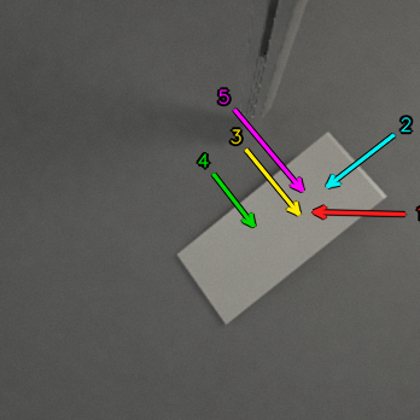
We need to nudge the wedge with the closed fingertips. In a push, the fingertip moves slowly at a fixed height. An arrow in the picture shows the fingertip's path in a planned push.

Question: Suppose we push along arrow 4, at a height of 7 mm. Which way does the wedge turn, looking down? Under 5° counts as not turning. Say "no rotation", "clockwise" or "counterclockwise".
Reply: counterclockwise
